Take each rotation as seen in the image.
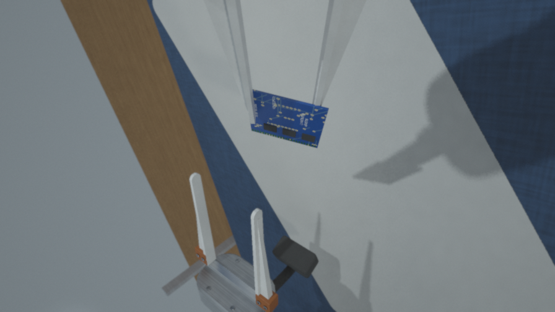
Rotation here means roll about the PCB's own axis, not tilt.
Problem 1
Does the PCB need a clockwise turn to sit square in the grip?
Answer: no

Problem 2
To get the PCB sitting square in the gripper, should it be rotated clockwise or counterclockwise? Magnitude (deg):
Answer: counterclockwise, 15°
